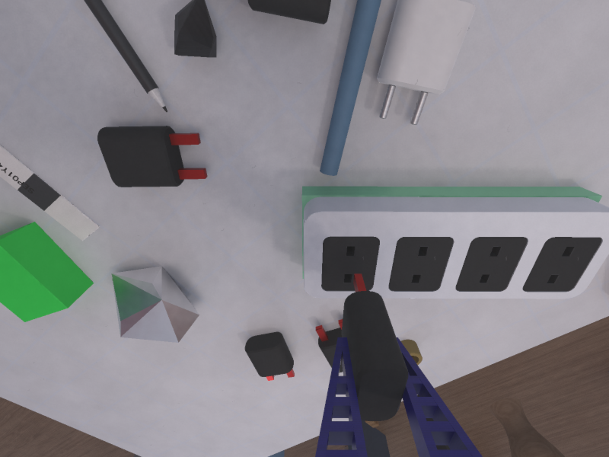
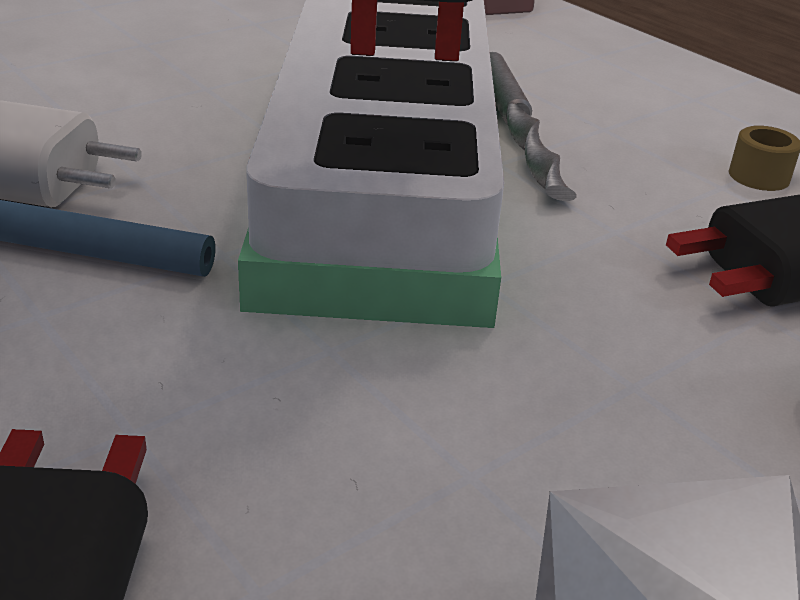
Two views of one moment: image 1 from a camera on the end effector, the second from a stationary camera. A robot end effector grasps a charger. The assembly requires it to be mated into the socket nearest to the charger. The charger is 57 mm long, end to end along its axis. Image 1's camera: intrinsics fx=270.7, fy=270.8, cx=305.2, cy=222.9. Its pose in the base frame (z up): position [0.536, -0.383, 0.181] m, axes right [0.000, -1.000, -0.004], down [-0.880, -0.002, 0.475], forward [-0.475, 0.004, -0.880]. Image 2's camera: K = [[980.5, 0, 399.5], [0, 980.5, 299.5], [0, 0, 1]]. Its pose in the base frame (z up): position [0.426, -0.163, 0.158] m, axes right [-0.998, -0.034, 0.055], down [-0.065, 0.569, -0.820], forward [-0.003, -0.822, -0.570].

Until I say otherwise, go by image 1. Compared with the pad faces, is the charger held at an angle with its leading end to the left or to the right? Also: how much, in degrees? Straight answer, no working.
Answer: 0.0°
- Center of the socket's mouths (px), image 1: (349, 265)
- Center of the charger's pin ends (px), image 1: (355, 293)
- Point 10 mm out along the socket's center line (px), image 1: (351, 275)
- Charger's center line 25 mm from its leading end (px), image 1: (363, 328)
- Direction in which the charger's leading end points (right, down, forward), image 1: [0.00, -0.47, 0.88]
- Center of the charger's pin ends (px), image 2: (404, 56)
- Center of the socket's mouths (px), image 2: (398, 142)
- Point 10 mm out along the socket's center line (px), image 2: (399, 109)
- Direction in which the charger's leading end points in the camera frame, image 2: [-0.06, 0.82, 0.57]
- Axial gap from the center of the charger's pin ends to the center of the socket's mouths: 25 mm
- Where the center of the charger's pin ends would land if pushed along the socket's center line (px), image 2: (399, 142)
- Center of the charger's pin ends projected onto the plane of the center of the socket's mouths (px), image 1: (349, 266)
